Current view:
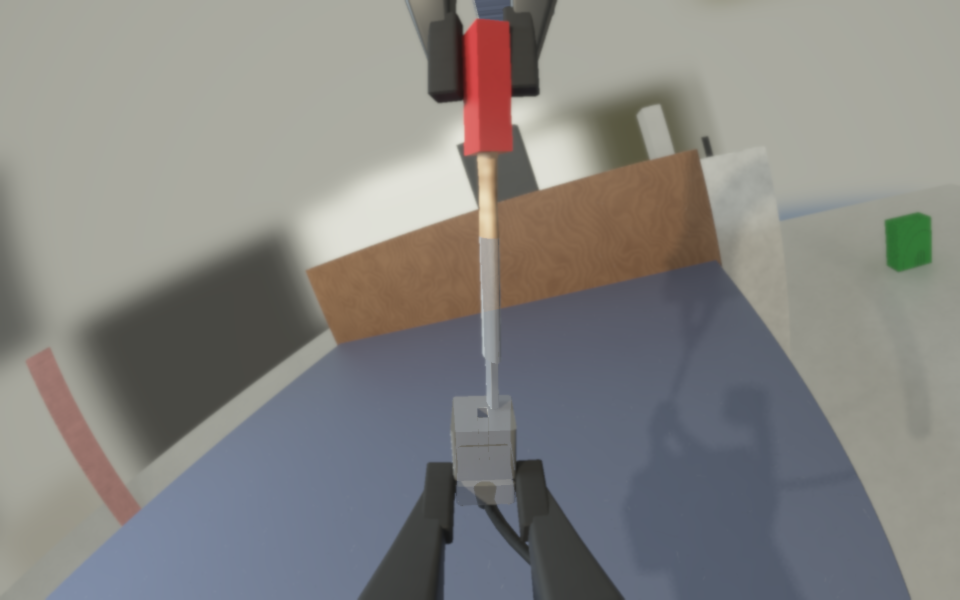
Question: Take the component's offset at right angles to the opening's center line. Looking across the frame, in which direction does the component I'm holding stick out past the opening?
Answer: To the right.
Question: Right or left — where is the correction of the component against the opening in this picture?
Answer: Left
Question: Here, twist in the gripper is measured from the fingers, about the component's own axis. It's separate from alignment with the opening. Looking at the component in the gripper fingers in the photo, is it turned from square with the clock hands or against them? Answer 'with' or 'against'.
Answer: against
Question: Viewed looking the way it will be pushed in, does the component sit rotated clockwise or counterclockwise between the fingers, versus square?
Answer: counterclockwise
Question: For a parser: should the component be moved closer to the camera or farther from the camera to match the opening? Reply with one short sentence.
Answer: It should be moved closer to the camera.
